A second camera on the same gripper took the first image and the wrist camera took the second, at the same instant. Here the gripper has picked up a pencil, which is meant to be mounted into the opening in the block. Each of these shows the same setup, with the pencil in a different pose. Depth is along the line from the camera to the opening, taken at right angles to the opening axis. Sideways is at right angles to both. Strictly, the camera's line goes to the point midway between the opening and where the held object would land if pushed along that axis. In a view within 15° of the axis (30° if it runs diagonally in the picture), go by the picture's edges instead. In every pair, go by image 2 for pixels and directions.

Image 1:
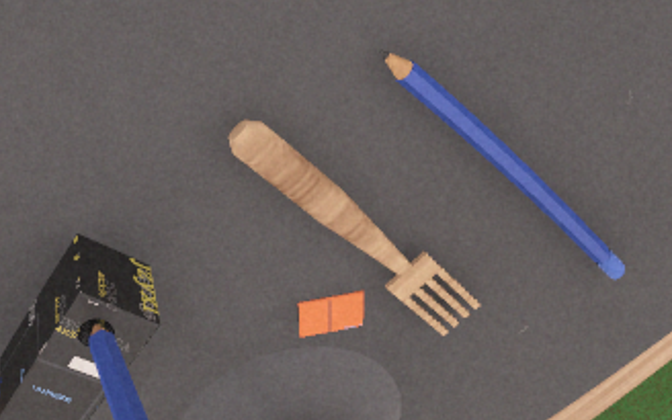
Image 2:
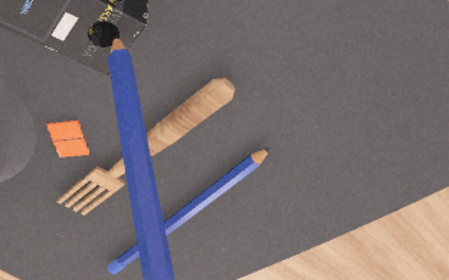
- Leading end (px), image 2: (115, 36)
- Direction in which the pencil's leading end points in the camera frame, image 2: [-0.18, -0.85, 0.50]

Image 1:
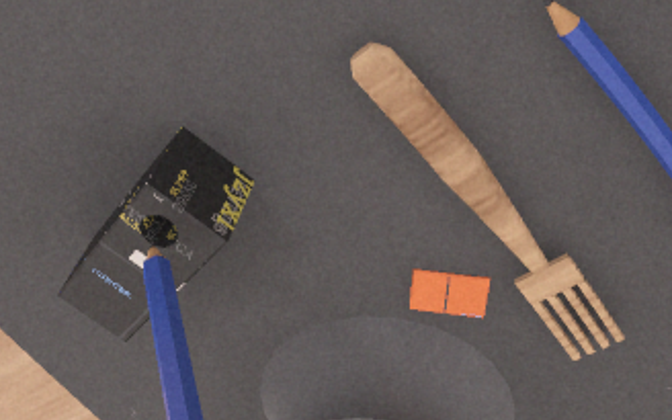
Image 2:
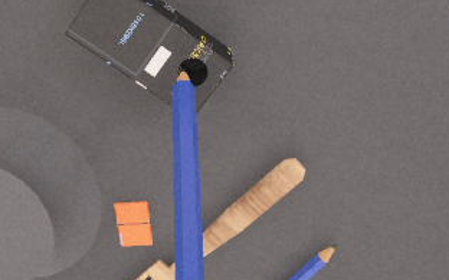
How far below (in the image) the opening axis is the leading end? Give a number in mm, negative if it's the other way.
-1
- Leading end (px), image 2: (182, 69)
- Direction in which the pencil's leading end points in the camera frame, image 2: [0.00, -0.78, 0.63]

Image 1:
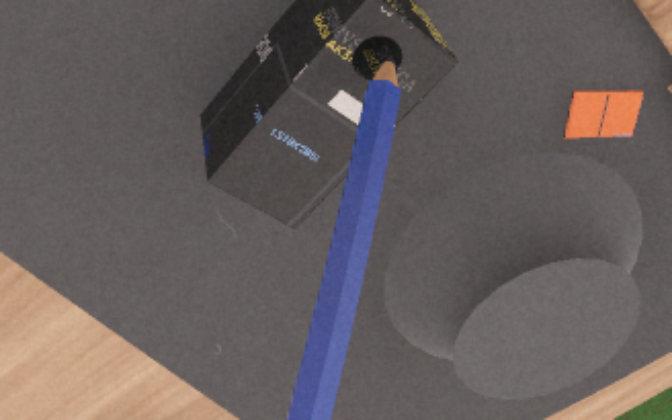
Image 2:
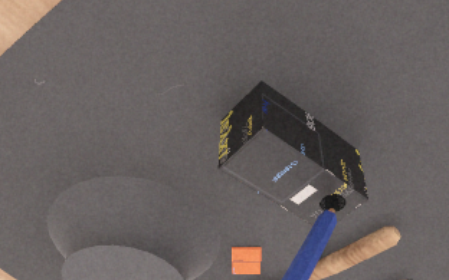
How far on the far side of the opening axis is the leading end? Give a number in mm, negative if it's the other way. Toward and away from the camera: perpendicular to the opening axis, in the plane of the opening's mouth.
+3
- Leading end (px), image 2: (333, 208)
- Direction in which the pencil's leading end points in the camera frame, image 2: [0.47, -0.36, 0.81]

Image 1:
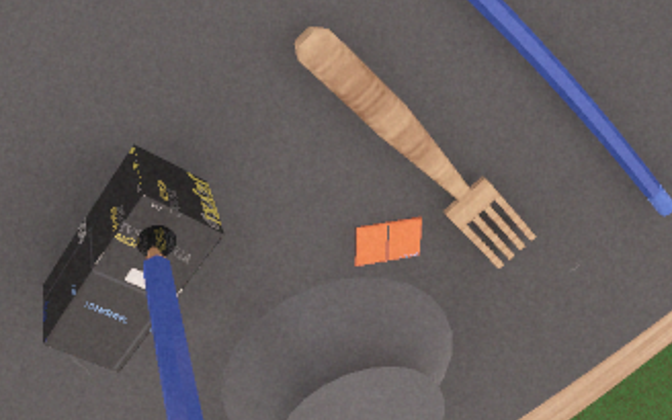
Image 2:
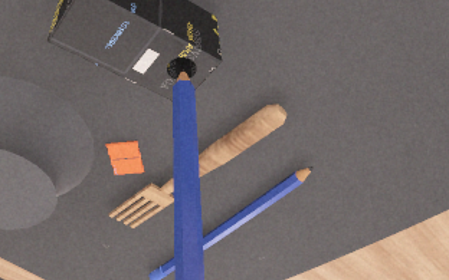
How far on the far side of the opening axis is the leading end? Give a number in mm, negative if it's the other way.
-1
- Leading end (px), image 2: (182, 69)
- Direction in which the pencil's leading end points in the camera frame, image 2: [0.00, -0.78, 0.63]

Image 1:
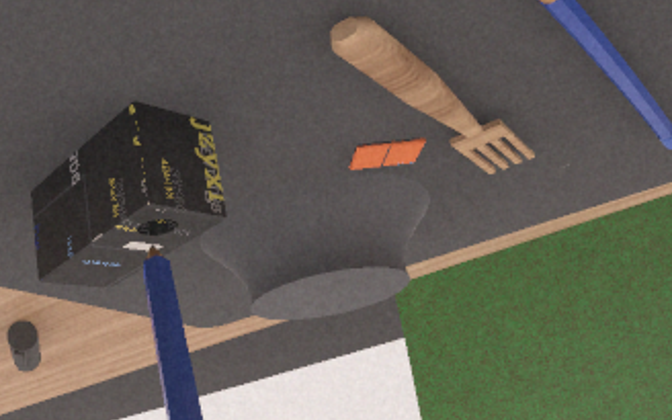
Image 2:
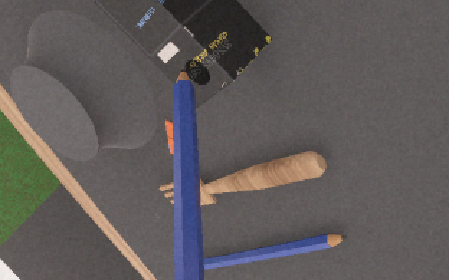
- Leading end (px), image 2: (182, 69)
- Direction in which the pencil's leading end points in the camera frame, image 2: [0.00, -0.78, 0.63]

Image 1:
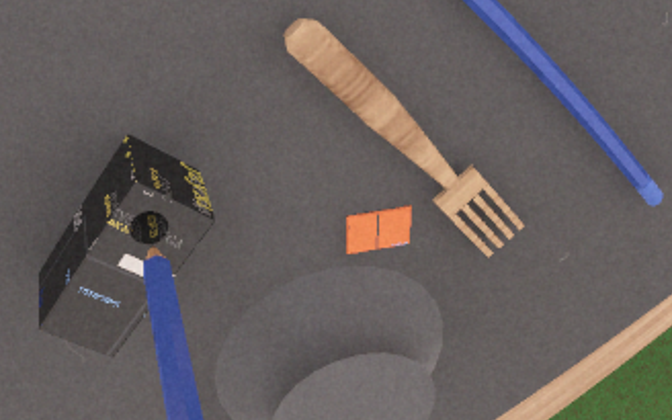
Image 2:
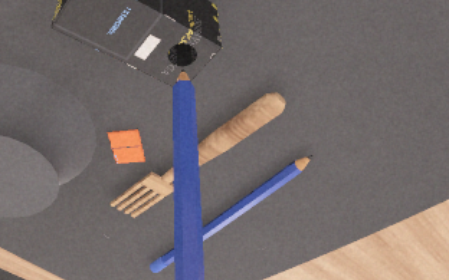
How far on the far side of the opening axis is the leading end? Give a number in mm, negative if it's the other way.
0
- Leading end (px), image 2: (182, 69)
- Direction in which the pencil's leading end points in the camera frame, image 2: [0.00, -0.78, 0.63]
